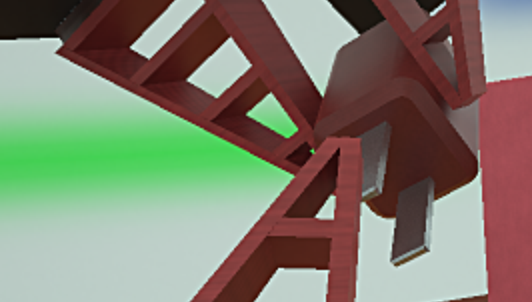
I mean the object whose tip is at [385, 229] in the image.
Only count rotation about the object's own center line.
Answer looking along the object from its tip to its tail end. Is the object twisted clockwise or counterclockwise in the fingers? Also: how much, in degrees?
Clockwise, 9°
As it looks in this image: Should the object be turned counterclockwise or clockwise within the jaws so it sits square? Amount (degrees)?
Counterclockwise, 9°
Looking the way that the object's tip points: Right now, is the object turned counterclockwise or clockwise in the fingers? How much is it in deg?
Counterclockwise, 9°
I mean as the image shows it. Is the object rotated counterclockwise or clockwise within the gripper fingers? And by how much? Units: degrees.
Clockwise, 9°
